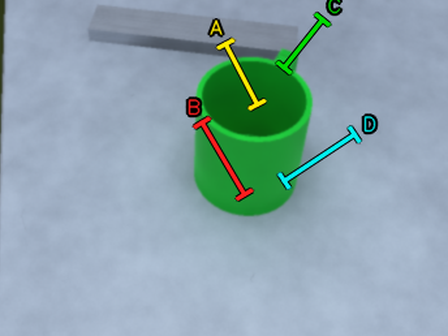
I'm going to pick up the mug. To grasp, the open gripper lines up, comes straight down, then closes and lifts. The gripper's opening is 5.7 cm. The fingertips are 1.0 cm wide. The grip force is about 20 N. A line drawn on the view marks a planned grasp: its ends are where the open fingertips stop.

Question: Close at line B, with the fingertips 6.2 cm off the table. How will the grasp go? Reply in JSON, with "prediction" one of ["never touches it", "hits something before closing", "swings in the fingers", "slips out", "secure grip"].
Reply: {"prediction": "hits something before closing"}
